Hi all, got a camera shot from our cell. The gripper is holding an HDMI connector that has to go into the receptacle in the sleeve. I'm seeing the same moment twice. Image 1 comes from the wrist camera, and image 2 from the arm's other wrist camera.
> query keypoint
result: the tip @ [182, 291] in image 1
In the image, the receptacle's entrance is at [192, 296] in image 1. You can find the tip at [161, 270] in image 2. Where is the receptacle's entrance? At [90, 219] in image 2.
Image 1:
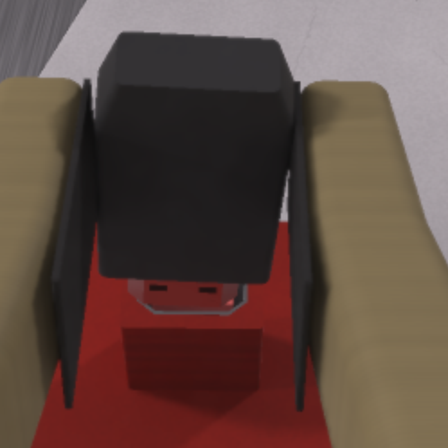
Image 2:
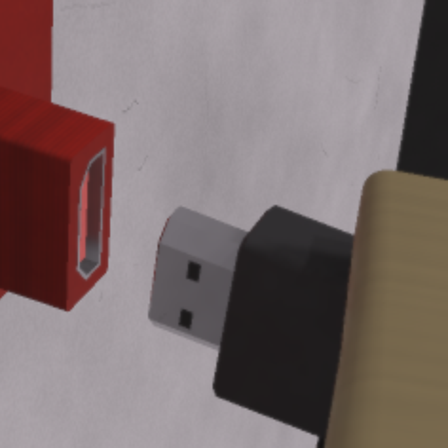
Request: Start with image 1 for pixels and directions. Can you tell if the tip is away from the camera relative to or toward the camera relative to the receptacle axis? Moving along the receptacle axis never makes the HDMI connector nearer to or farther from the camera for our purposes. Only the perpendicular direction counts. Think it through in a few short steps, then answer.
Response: Image 1: tip at [182, 291], receptacle at [192, 296]
Image 2: tip at [161, 270], receptacle at [90, 219]
Let g be the gap along the axis, d the offset away from image 1's camera, and s the offset to the right in image 1
s ≈ -1.3 mm
In image 1 it looks 0.6 mm out along the axis: 0.52 g + 0.85 d + 0.01 s = 0.6
In image 2 it looks 8.3 mm out along the axis: 0.93 g + 0.29 d + 0.23 s = 8.3
Solving: g = 11.1 mm, d = -6.1 mm
=> Toward
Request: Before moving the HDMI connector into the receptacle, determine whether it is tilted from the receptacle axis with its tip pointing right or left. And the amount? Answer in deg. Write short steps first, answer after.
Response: Tip at [182, 291]
30 mm back along its center line: [192, 145]
If it were straight, that would be at [176, 146]
The difference has a component of 16.5 px right
At about 9.16 px/mm, that's 16.5 / 9.16 = 1.8 mm
Its tail end leans asin(1.8 / 30) = 3° that way, so its tip points left
=> 3° left
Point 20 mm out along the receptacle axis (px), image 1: [189, 212]
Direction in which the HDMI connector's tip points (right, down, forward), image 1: [-0.07, 0.56, 0.82]
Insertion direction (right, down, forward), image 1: [-0.01, 0.56, 0.83]
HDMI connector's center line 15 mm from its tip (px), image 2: [292, 321]
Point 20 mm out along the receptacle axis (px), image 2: [260, 275]
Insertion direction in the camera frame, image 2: [-0.94, -0.32, 0.08]
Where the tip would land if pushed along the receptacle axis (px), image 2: [63, 237]
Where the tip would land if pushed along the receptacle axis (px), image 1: [184, 335]
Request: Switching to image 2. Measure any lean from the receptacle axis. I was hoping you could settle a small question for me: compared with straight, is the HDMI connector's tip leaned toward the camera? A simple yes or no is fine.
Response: Yes
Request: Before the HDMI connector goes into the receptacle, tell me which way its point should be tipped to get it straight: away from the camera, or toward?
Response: Away
